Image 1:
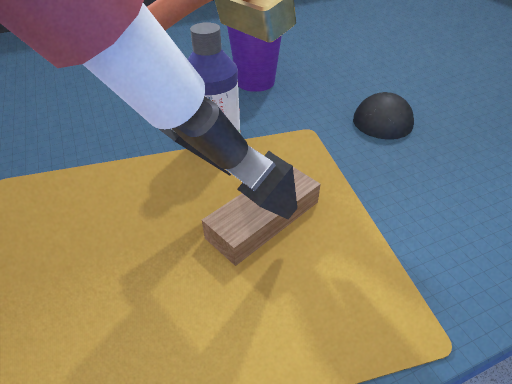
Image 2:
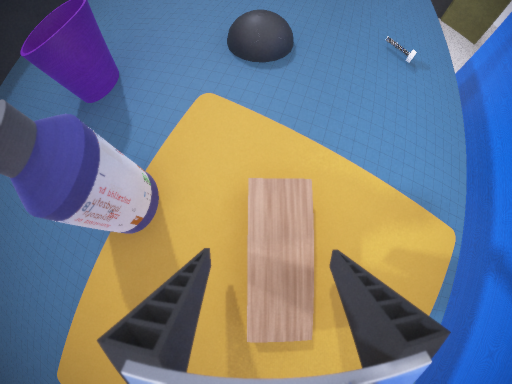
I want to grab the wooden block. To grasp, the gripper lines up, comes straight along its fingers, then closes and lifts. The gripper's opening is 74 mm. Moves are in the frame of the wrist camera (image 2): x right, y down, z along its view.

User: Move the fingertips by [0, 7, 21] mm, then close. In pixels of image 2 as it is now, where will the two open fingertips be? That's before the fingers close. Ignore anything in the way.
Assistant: [216, 258] and [321, 259]

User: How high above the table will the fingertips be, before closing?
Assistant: 10 mm

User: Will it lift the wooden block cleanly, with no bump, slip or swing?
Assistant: Yes

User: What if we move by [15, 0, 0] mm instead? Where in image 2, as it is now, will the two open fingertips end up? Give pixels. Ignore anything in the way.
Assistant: [235, 257] and [352, 256]
